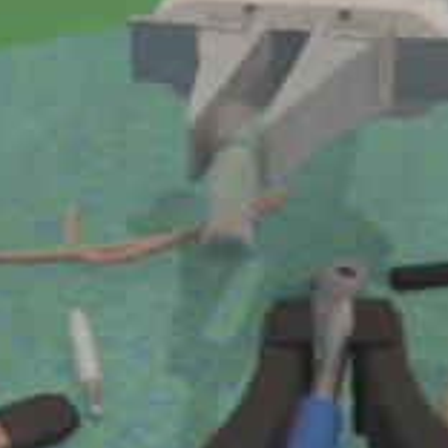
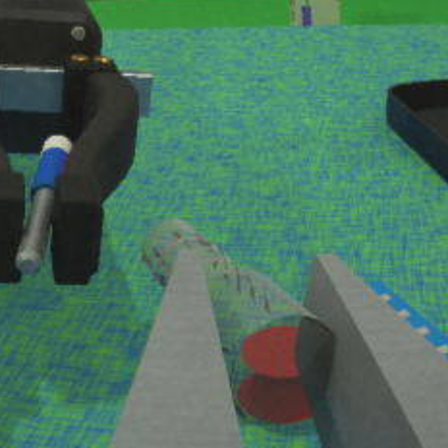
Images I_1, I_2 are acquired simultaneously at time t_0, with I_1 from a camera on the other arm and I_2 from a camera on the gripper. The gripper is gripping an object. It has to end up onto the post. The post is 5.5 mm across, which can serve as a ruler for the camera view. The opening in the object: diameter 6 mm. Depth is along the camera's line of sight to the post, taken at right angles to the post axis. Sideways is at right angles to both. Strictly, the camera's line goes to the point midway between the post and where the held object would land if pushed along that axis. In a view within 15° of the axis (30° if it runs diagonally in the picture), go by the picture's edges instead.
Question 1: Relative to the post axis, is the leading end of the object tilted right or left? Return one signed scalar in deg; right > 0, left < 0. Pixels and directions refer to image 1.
14
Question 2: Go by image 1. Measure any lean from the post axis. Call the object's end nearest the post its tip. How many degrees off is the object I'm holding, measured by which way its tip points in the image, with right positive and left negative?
14°
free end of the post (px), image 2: (28, 265)
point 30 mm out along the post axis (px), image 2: (5, 354)
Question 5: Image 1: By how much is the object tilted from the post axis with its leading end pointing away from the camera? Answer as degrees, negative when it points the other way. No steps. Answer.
7
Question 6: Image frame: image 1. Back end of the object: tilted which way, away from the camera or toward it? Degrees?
Toward the camera, 7°
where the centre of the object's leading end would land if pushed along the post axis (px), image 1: (220, 261)
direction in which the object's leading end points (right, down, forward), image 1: [0.05, 0.48, -0.88]
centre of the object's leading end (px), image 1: (225, 252)
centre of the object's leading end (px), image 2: (169, 246)
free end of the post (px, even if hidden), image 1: (346, 309)
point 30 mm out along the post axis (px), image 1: (362, 244)
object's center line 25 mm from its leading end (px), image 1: (232, 187)
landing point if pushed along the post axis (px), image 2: (168, 237)
